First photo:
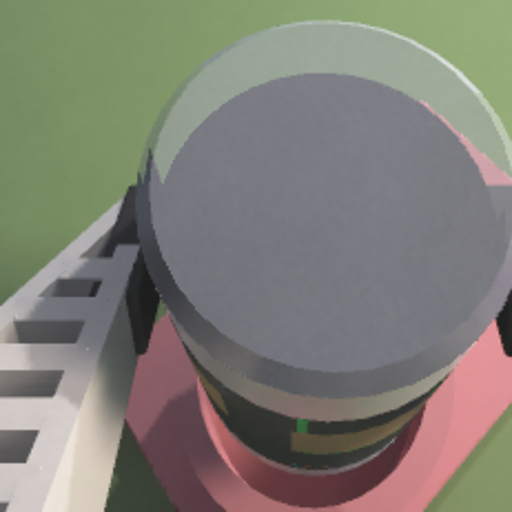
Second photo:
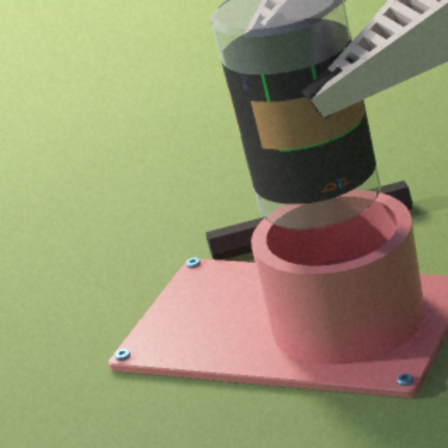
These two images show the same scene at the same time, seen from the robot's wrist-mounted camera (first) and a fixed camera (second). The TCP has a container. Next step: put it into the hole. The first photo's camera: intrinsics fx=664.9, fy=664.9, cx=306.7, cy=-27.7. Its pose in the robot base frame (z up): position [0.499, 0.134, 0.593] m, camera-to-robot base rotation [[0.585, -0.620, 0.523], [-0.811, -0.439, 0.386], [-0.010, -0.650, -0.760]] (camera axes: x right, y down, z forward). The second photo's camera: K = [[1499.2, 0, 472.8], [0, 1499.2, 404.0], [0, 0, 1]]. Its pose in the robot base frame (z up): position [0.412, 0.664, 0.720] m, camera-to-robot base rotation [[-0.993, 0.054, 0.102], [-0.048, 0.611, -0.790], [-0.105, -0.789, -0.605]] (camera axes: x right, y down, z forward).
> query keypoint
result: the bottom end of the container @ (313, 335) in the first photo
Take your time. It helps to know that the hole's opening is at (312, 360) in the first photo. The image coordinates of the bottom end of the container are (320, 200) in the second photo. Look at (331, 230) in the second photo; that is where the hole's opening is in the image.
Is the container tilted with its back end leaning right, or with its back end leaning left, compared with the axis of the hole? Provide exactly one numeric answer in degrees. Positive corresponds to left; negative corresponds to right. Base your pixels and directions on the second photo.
2
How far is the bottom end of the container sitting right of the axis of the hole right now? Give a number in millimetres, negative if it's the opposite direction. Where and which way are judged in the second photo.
-2.0
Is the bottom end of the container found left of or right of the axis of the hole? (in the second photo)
left
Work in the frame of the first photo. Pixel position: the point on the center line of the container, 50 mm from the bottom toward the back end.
(322, 254)
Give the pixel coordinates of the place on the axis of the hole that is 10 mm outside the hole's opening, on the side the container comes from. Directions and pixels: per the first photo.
(312, 350)
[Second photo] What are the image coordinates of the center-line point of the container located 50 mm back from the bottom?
(294, 82)
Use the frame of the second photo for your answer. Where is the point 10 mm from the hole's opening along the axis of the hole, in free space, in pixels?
(327, 208)
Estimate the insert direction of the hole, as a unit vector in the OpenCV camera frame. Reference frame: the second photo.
[0.10, 0.79, 0.60]
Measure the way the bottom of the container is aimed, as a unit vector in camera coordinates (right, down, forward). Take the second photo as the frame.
[0.14, 0.79, 0.59]
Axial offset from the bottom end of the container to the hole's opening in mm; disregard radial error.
14.3 mm
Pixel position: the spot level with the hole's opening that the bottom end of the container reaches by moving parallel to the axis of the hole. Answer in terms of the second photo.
(326, 231)
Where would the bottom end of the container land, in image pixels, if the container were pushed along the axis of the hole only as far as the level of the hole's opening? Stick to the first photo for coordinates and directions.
(313, 350)
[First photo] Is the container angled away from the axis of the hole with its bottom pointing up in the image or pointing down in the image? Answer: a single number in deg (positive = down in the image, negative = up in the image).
1
